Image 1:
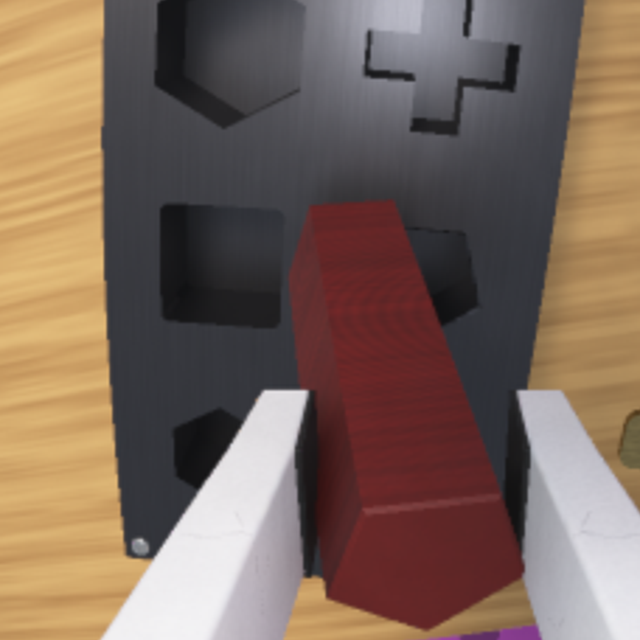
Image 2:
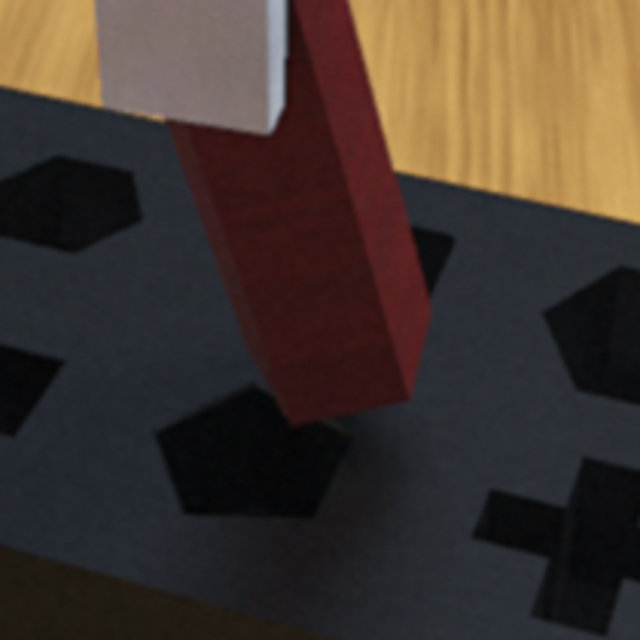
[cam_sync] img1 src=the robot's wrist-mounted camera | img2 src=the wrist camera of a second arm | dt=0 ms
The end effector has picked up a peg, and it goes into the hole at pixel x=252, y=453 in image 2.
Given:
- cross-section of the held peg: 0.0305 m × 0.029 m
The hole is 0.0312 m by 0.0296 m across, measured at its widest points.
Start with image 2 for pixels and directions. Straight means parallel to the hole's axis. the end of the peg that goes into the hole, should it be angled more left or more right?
left
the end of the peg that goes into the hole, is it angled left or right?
right
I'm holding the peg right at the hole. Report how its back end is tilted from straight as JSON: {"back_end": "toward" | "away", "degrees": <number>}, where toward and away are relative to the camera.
{"back_end": "toward", "degrees": 7}
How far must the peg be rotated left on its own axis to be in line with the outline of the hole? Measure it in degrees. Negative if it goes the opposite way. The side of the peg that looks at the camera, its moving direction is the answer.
5
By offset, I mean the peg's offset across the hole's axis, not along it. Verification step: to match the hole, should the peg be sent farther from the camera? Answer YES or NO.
NO
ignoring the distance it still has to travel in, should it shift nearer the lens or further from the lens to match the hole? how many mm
nearer the lens, 13 mm
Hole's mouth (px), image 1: (418, 282)
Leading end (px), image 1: (352, 251)
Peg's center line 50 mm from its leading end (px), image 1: (383, 377)
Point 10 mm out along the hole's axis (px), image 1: (418, 295)
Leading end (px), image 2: (342, 354)
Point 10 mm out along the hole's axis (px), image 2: (252, 405)
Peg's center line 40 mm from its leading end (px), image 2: (287, 176)
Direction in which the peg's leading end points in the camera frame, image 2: [0.23, 0.74, 0.64]
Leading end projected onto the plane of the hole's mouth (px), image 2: (341, 401)
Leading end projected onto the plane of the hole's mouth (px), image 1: (355, 240)
